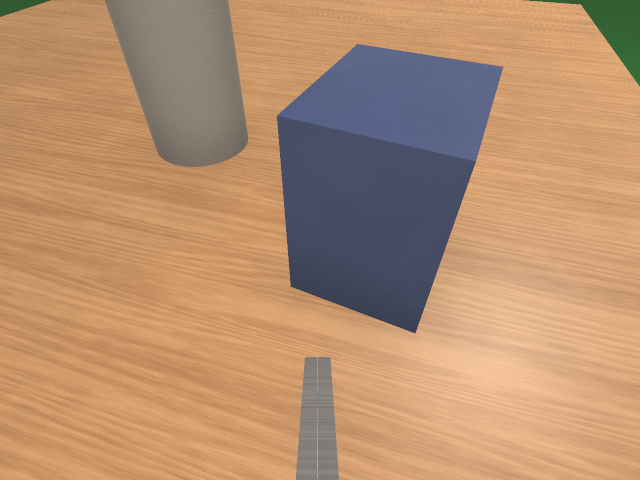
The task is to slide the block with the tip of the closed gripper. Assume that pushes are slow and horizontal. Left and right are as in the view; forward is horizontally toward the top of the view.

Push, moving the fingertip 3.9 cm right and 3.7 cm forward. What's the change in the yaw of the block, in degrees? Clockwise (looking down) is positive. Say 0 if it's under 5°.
-14

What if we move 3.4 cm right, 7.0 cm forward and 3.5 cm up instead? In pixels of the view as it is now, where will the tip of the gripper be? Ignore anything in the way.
(390, 194)

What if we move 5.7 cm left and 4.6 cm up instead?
(138, 303)

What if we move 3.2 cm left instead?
(237, 369)

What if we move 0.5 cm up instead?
(317, 364)
